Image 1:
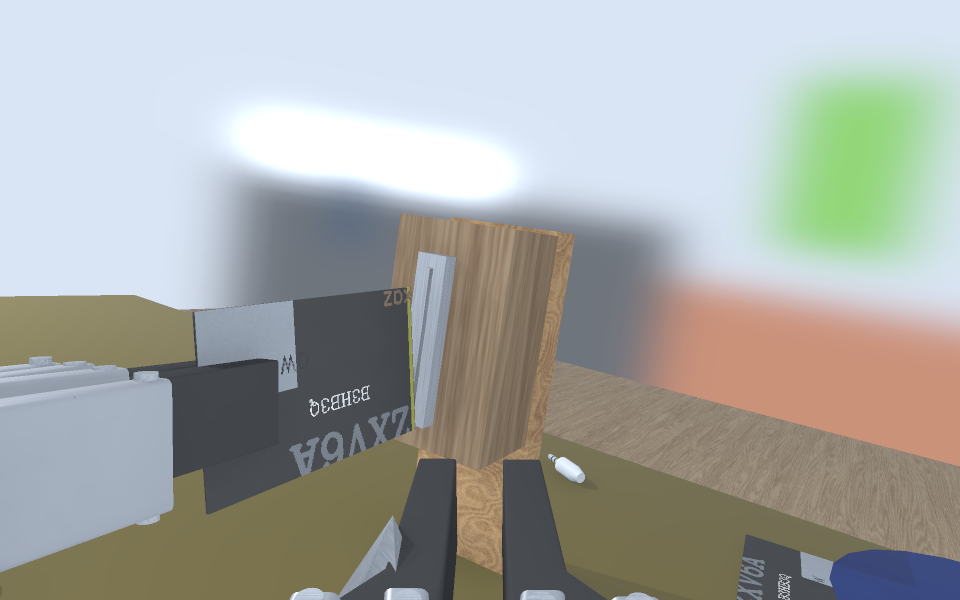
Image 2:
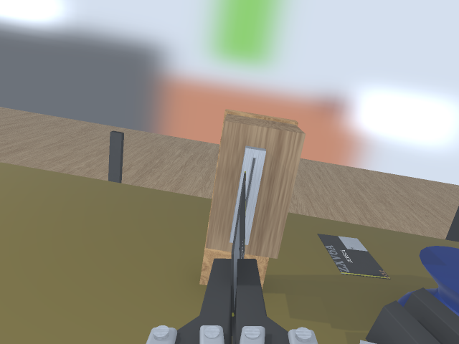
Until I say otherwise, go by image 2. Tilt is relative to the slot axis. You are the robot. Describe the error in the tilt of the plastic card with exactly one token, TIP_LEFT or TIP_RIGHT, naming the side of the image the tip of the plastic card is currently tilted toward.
TIP_RIGHT
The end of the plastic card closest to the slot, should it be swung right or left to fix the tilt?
It should be swung left.
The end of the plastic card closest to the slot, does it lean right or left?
It leans right.
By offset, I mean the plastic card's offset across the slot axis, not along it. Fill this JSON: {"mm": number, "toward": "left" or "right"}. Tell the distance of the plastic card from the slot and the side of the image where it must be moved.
{"mm": 1.7, "toward": "right"}
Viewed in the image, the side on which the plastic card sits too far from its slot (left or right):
Left
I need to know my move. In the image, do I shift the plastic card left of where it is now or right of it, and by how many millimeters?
Right of it, 1.7 mm
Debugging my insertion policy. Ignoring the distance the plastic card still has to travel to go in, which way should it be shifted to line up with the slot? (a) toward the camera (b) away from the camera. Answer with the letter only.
a
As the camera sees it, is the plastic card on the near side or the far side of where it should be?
the far side
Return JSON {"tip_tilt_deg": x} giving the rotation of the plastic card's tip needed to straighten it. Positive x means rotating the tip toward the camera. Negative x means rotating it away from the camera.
{"tip_tilt_deg": -4}
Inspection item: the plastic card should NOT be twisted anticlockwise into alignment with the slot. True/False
True
